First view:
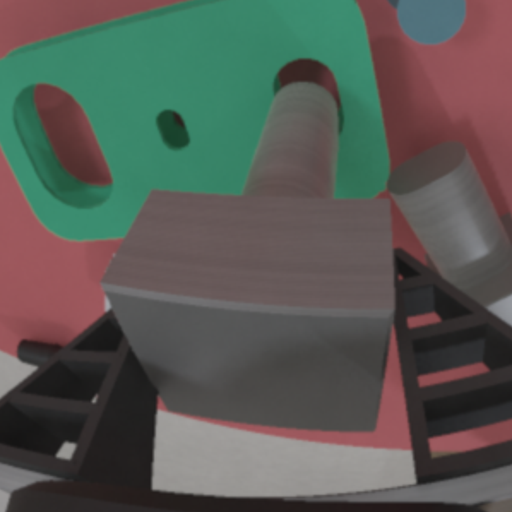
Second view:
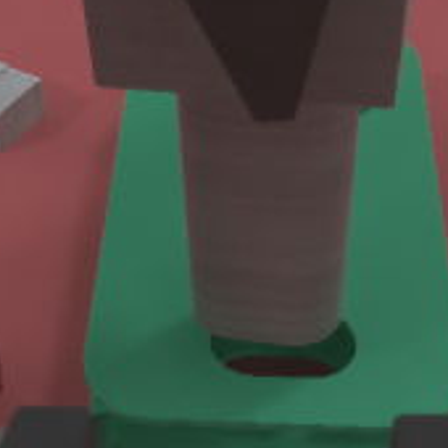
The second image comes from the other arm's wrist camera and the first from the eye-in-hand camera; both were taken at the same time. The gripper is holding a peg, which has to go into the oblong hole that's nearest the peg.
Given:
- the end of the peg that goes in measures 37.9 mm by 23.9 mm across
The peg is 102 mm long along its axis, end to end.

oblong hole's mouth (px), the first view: [309, 105]
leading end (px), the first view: [305, 128]
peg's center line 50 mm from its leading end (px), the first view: [287, 220]
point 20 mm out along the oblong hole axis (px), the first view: [308, 129]
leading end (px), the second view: [266, 309]
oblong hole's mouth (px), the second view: [282, 341]
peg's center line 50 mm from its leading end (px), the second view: [267, 128]
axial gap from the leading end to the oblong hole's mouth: 9.1 mm
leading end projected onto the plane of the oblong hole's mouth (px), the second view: [264, 333]
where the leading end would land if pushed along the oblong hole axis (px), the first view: [305, 117]
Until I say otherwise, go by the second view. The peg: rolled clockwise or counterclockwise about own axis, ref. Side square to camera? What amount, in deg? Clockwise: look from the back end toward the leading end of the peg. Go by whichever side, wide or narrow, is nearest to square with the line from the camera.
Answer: clockwise, 10.3°
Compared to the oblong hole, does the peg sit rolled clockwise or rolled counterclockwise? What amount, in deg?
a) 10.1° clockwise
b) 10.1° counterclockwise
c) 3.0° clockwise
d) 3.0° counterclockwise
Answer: a
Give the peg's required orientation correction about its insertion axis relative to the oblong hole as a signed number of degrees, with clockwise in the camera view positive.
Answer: -10.1°
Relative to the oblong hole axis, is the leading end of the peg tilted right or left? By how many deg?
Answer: right, 3.4°
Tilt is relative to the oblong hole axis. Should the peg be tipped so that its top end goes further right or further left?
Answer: right
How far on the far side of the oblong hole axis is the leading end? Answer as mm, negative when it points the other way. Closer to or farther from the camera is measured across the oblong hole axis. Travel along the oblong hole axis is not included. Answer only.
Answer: 2.1
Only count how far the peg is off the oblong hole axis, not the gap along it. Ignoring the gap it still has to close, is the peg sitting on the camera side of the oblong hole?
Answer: No
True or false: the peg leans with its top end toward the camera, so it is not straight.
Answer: False
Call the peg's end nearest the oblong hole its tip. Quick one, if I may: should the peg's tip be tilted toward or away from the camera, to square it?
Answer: Away
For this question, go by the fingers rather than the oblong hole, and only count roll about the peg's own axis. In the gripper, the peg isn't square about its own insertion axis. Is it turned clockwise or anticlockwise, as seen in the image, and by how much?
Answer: clockwise, 10.0°
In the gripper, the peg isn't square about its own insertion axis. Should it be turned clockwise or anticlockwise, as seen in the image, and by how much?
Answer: anticlockwise, 10.0°
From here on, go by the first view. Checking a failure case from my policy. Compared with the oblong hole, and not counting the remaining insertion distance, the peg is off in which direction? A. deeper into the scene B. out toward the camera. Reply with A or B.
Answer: A
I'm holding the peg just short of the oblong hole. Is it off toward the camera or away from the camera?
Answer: It's off away from the camera.
